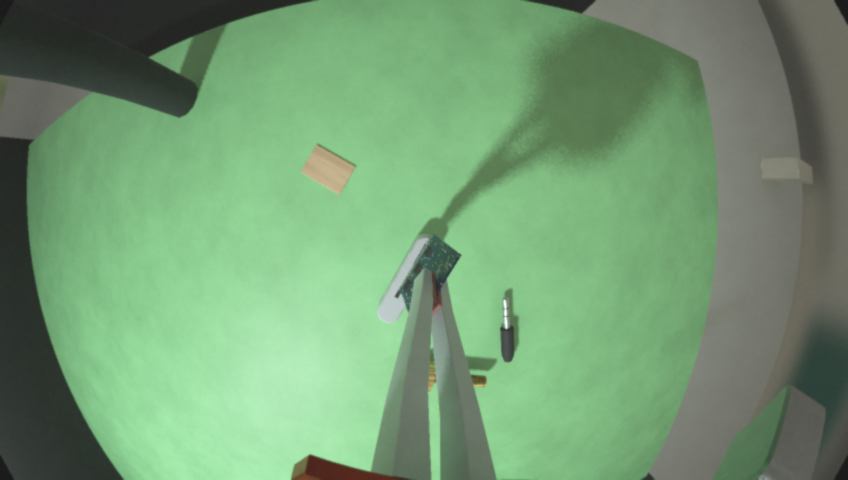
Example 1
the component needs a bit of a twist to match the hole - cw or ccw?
ccw
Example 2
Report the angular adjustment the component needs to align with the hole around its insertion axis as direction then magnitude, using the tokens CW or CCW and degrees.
CCW 2
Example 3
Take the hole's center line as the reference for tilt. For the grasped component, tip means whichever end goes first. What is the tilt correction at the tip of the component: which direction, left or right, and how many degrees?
Right, 7°
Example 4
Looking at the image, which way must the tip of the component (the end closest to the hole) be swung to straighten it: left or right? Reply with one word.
right
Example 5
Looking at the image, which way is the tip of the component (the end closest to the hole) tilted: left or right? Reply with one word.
left
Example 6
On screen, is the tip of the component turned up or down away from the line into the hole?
up
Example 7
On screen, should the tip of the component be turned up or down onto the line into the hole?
down
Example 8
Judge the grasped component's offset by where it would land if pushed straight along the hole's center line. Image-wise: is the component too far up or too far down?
Too far up
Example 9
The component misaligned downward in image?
No
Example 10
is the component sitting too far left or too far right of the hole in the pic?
too far right
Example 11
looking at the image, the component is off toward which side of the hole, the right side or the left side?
the right side
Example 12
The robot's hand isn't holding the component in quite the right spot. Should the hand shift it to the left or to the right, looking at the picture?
It should shift it to the left.
